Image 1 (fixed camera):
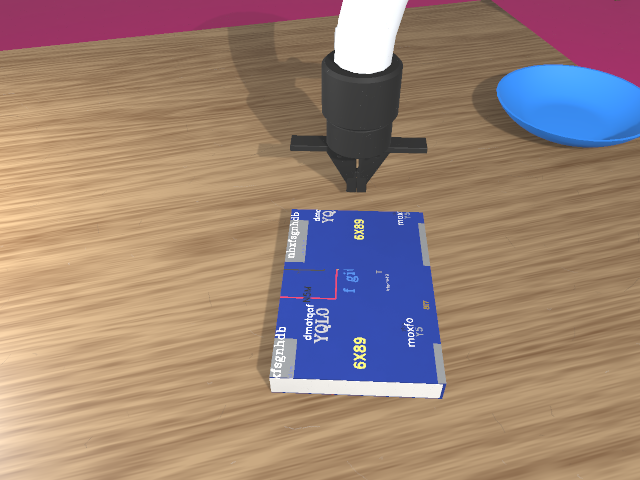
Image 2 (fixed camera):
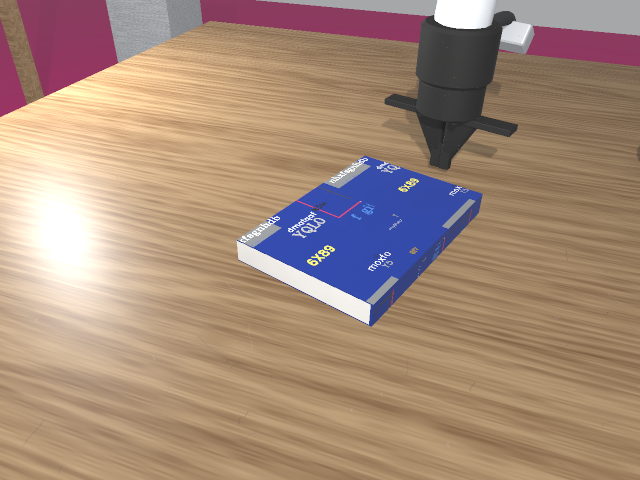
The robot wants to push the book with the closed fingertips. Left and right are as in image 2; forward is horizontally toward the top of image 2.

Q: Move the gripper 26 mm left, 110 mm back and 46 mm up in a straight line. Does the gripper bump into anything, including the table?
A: No.
